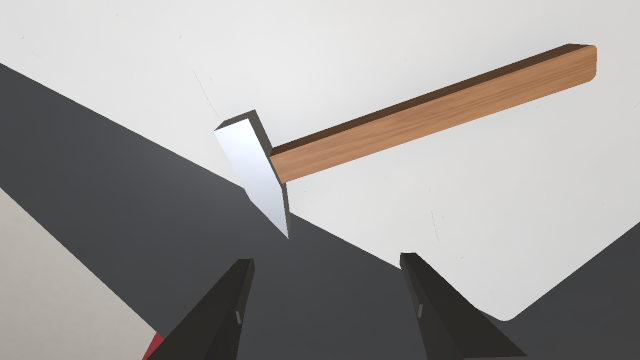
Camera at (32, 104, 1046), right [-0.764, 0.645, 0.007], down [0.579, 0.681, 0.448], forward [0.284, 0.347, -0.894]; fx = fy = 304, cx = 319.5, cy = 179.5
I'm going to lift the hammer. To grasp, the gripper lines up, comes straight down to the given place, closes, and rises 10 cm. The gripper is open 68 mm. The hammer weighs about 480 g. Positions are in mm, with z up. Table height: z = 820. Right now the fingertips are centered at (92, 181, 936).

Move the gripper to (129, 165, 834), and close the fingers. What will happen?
It's held firmly, and lifts cleanly.

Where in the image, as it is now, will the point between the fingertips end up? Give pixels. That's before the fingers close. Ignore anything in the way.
(273, 183)
